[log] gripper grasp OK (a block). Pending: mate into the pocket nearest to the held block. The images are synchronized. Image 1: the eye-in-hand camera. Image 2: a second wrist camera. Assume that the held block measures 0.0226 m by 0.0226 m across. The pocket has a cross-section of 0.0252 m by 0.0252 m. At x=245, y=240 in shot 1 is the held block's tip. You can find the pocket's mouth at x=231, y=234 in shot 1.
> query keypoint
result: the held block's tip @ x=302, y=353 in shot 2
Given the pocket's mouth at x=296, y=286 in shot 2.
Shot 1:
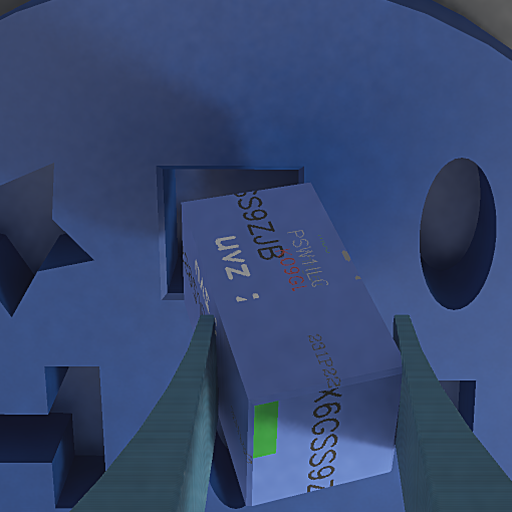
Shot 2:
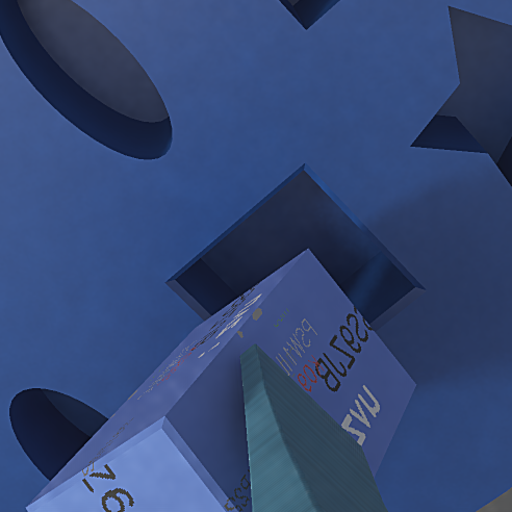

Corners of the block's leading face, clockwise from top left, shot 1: x=184, y=202, x=305, y=183, x=300, y=275, x=186, y=296
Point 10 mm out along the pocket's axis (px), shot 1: x=227, y=256
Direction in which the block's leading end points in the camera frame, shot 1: [-0.30, -0.53, 0.79]
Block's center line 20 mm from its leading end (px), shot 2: x=248, y=429
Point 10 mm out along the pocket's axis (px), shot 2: x=303, y=319
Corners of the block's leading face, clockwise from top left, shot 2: x=202, y=327, x=309, y=252, x=410, y=380, x=295, y=447
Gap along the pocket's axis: 11 mm
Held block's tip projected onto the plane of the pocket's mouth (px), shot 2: x=294, y=315
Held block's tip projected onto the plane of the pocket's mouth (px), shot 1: x=248, y=218
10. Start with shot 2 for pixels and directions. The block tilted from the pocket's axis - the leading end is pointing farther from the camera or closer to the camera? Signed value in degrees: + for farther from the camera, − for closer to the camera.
6
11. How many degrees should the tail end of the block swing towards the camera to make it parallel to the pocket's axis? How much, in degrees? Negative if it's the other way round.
-6
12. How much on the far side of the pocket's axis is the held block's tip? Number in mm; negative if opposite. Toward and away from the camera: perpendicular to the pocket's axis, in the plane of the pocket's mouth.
5
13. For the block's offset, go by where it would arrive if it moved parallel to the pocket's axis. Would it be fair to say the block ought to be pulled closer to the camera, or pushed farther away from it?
pulled
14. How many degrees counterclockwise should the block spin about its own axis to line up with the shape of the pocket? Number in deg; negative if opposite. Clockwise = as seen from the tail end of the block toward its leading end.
0
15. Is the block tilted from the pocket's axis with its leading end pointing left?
No
